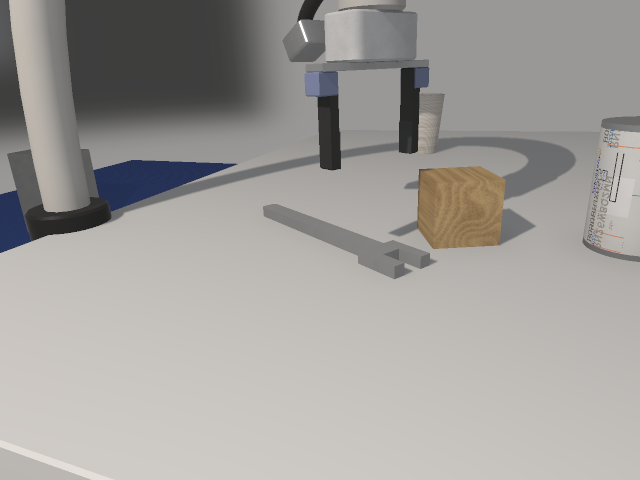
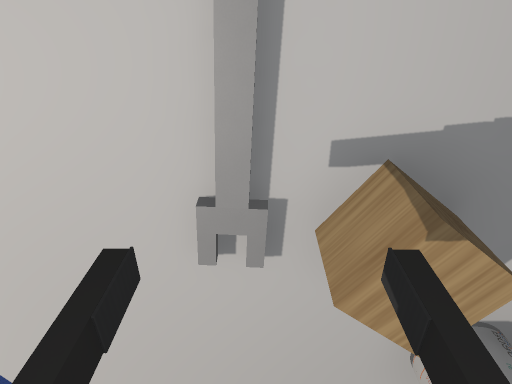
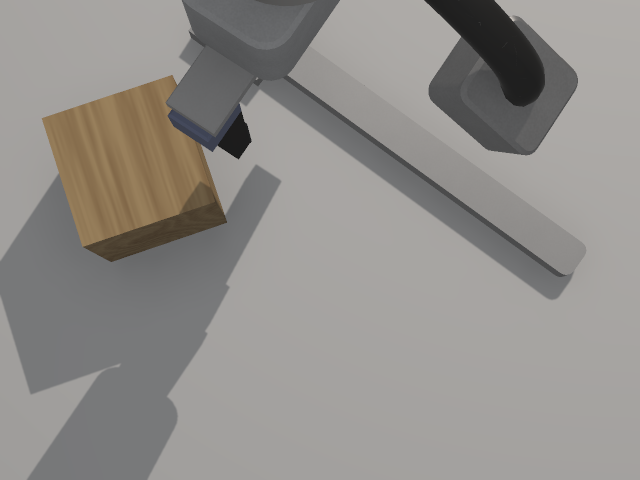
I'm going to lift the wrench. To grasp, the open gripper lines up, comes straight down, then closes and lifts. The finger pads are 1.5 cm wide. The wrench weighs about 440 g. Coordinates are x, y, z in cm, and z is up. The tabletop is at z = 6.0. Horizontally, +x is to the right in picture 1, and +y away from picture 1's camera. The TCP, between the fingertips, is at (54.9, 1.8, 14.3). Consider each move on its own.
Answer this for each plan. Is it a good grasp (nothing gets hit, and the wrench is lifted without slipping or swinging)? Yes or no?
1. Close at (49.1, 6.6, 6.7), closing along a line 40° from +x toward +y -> Yes
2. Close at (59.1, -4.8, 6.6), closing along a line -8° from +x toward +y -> No
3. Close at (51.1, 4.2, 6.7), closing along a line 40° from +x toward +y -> Yes
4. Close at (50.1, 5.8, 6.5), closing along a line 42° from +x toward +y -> Yes
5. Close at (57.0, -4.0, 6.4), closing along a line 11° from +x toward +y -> No
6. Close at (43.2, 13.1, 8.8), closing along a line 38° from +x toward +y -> No
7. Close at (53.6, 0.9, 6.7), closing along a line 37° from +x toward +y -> Yes
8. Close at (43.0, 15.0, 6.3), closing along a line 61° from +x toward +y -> No
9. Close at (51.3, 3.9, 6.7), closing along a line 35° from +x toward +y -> Yes
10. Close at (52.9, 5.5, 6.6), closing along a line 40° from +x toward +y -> Yes
